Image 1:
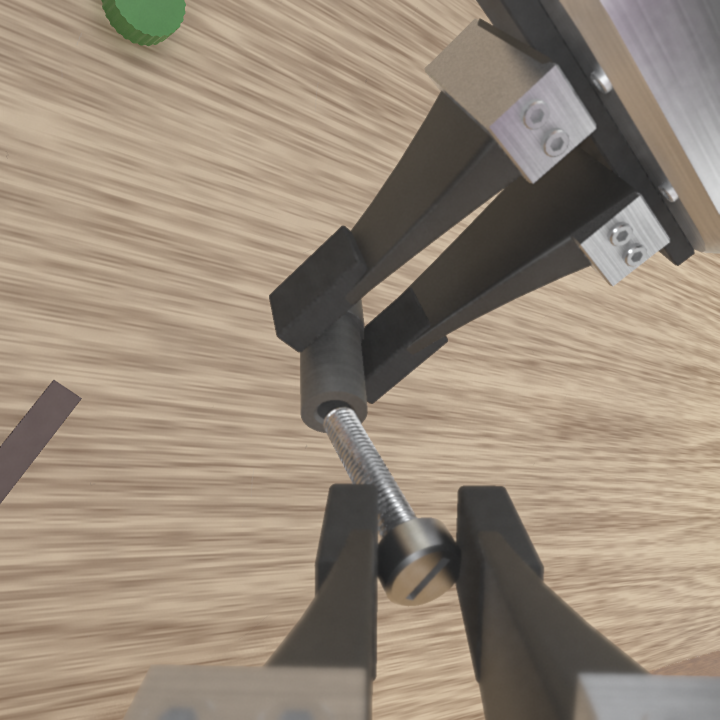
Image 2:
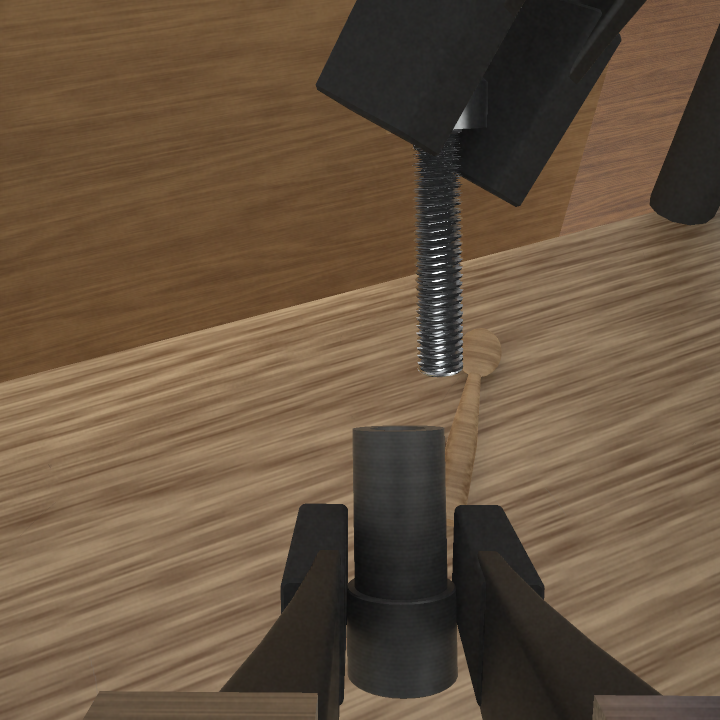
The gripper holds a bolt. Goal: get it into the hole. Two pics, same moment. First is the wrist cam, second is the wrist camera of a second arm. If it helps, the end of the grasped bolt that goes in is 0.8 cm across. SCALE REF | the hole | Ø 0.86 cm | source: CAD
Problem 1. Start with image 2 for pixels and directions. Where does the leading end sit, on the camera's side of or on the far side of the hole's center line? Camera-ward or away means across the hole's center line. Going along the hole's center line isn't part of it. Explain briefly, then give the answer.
Image 2: leading end at [440, 369], hole at [398, 428]
Image 1: leading end at [339, 420], hole at [334, 413]
Let g be the gap along the axis, d the offset away from image 2's camera, and s the offset to the right in image 2
s ≈ 7.6 mm
In image 2 it looks 9.9 mm out along the axis: 1.0 g + 0.07 d = 9.9
In image 1 it looks 1.1 mm across the axis (right is positive): -0.81 d - 0.58 s = 1.1
Solving: g = 10.4 mm, d = -6.8 mm
So: camera's side

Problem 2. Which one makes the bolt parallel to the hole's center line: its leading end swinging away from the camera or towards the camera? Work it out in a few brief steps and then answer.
If it were straight, the bolt would be seen about 91° from end-on
It's seen about 70° from end-on
Its back end leans 91 - 70 = 21° towards the camera, so its leading end points away from the camera
So: towards

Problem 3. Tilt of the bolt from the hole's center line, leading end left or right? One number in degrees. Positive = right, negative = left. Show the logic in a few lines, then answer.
Leading end at [440, 369]
30 mm back along its center line: [437, 189]
If it were straight, that would be at [437, 196]
The difference has a component of 1.6 px left
At about 6.1 px/mm, that's 1.6 / 6.1 = 0.3 mm
Its back end leans asin(0.3 / 30) = 1° that way, so its leading end points right
So: 1
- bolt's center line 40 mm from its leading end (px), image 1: [413, 553]
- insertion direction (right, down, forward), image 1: [-0.07, -0.73, 0.68]
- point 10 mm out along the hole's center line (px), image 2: [397, 373]
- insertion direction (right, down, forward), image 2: [0.01, 1.00, -0.04]
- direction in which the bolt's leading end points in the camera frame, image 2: [0.05, 0.95, 0.32]
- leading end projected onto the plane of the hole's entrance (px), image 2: [441, 430]
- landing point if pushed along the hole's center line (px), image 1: [337, 386]
